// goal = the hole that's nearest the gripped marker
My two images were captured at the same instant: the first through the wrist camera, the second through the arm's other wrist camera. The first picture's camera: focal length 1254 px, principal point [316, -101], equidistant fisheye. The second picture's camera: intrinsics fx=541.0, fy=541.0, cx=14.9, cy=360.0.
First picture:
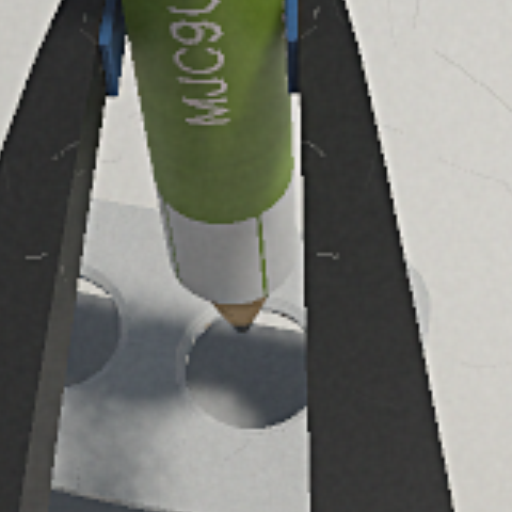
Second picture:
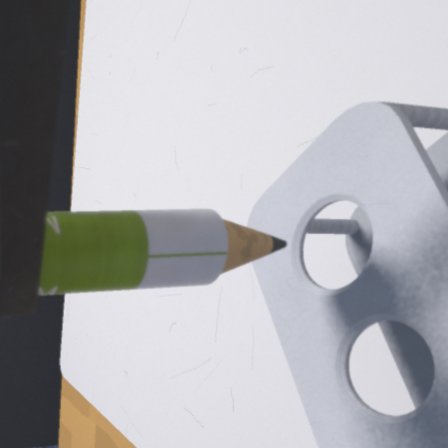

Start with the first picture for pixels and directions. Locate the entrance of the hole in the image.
[252, 363]
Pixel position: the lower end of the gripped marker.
[242, 328]
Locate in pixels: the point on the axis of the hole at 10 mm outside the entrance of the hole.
[249, 338]
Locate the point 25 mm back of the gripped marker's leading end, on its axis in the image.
[232, 242]
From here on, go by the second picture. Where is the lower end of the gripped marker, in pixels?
[284, 244]
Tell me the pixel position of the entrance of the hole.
[329, 245]
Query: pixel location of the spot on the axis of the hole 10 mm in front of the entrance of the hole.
[298, 245]
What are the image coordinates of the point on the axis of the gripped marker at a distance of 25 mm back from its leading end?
[198, 247]
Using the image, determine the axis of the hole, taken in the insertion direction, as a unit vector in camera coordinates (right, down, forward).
[0.96, -0.05, 0.27]
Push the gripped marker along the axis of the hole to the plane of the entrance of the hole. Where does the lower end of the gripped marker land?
[333, 244]
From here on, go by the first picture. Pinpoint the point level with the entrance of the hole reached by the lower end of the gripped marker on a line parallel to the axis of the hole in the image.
[248, 369]
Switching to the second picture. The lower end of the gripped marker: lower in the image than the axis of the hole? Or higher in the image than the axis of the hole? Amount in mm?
0.2 mm higher
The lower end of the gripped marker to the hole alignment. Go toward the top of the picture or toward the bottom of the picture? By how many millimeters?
0.2 mm down
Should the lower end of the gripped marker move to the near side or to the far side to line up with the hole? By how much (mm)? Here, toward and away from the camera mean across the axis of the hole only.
1.3 mm to the far side
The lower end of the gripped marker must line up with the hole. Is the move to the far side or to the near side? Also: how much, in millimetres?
1.3 mm to the far side
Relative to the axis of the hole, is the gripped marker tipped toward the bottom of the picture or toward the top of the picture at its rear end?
Down
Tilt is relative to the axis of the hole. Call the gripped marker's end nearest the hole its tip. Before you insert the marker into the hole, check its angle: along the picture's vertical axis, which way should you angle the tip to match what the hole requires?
Down
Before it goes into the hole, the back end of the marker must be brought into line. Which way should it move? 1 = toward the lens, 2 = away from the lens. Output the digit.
1
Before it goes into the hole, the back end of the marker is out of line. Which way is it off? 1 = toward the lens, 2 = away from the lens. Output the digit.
2
